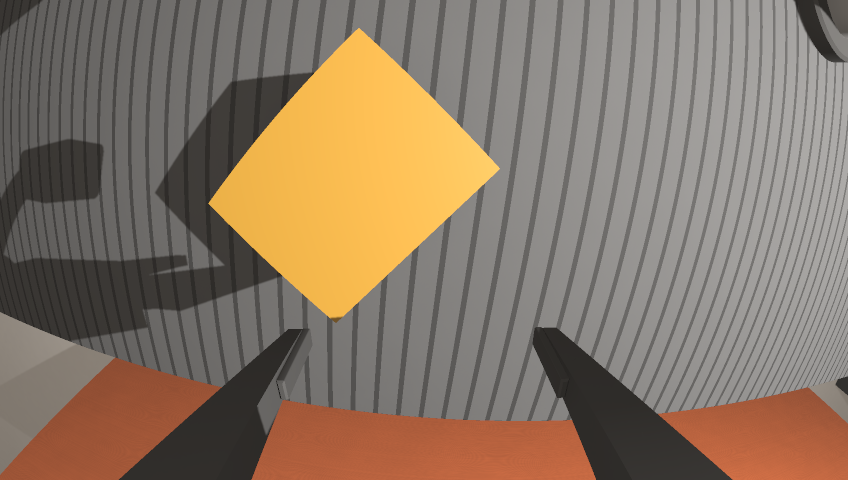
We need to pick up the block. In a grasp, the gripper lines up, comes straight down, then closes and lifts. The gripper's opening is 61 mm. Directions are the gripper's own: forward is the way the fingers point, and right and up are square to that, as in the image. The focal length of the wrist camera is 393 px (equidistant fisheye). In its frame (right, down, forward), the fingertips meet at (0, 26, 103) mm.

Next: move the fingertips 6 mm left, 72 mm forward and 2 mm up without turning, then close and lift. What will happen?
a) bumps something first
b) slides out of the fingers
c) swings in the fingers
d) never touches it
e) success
a

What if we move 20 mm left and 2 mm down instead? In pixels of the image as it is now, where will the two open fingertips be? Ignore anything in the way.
(249, 337) and (462, 342)

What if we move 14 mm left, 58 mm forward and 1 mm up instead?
(314, 260) and (462, 260)

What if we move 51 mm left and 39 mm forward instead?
(215, 278) and (364, 281)

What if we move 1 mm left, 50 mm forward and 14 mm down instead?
(345, 302) and (496, 301)

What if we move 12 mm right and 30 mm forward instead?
(368, 292) and (545, 289)

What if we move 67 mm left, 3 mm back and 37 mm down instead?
(156, 413) and (308, 437)

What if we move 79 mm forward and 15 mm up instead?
(353, 216) and (489, 215)

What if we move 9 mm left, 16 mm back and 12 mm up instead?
(251, 324) and (517, 327)
